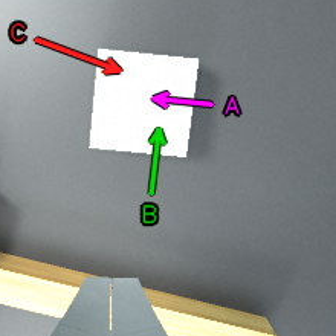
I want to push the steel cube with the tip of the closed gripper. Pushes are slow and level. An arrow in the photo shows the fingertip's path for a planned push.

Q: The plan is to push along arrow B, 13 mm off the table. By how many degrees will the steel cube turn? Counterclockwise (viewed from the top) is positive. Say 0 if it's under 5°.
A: 6
